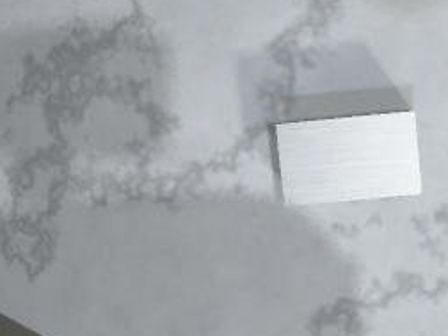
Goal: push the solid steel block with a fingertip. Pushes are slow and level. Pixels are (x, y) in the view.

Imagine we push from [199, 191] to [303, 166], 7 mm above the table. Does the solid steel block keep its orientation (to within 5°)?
Yes

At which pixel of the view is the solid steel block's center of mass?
[350, 156]

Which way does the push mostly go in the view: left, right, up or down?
right
